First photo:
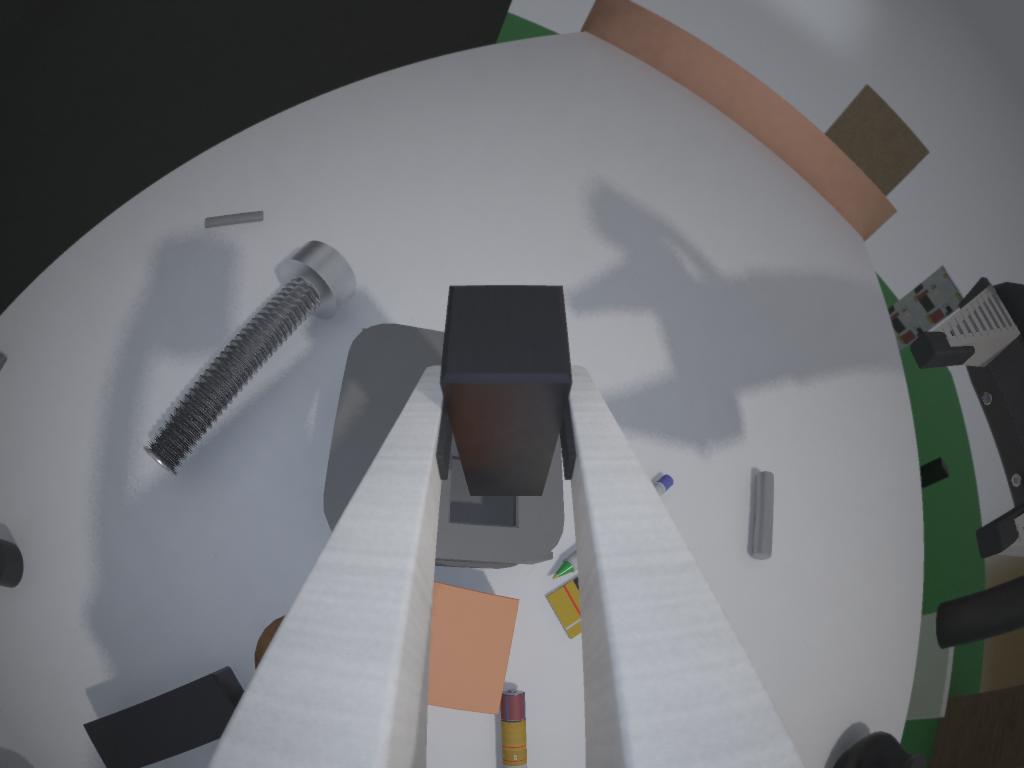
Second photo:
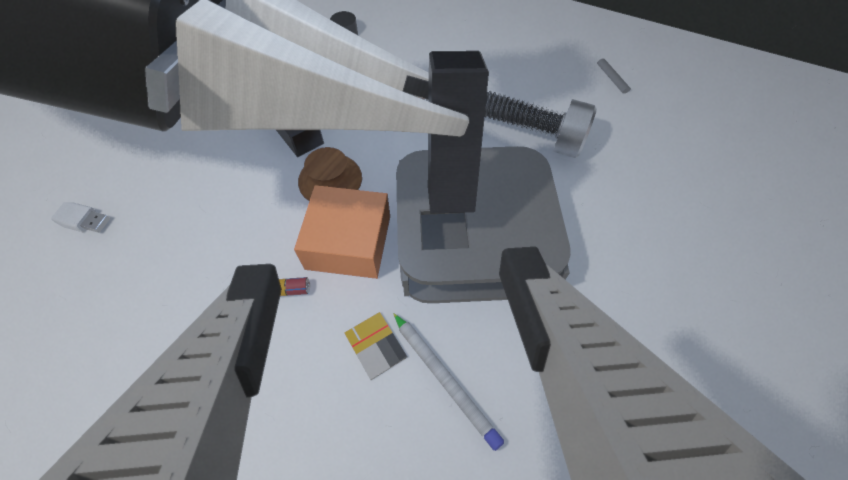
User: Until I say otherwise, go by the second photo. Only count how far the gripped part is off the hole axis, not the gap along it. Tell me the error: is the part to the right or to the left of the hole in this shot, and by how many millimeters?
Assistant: To the right, 2 millimeters
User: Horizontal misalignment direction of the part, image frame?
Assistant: right
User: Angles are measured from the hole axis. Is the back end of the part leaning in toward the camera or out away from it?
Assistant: away
